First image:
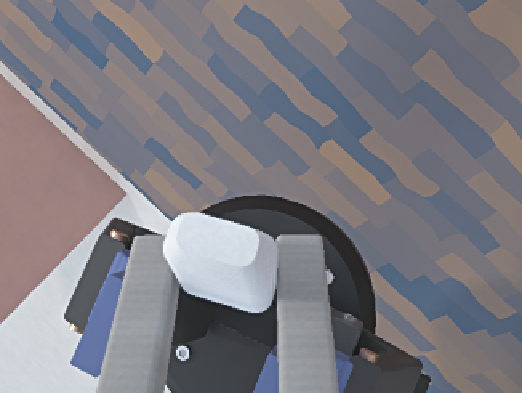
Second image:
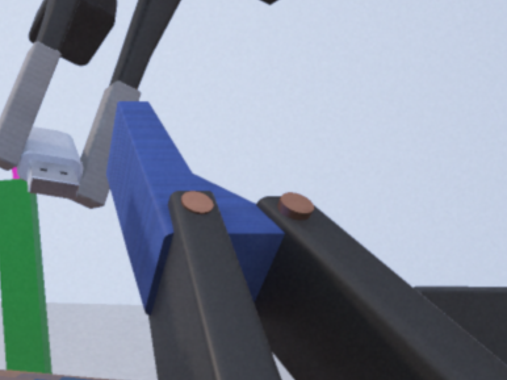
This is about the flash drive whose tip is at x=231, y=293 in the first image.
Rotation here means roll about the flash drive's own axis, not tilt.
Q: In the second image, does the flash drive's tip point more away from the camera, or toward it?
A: Toward
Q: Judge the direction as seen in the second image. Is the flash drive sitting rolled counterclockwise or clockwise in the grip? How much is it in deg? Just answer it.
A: Counterclockwise, 16°
